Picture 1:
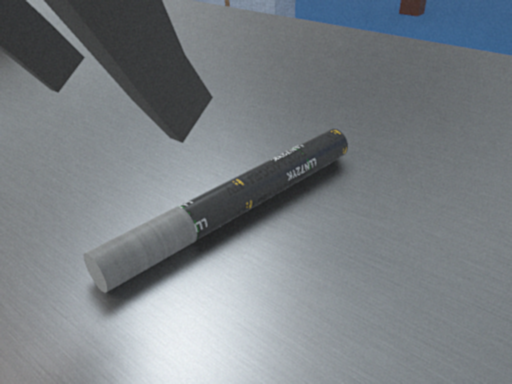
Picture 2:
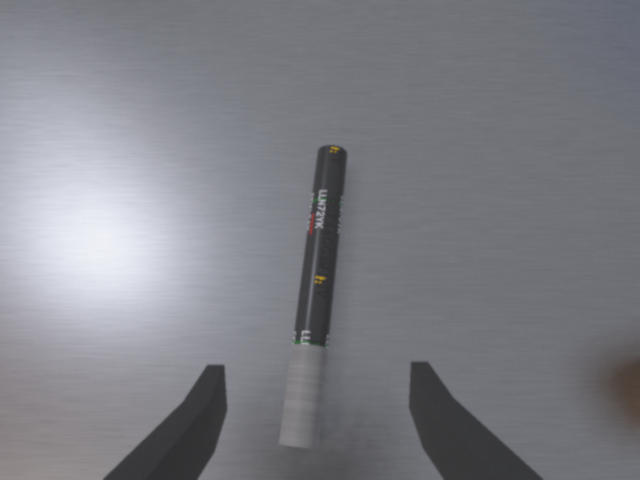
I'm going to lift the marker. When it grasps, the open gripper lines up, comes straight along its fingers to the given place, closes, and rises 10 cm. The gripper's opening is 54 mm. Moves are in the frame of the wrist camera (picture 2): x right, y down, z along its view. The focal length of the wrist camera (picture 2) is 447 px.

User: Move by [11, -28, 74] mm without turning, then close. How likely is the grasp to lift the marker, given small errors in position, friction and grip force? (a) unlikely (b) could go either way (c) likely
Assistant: b

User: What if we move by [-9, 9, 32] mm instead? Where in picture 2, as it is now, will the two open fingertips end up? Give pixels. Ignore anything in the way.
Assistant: [220, 382] and [367, 380]

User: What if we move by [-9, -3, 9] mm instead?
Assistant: [205, 367] and [376, 364]

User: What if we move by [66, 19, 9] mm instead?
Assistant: [442, 439] and [613, 436]

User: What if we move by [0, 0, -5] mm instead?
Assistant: [222, 393] and [413, 390]

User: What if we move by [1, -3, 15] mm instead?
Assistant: [237, 362] and [402, 360]
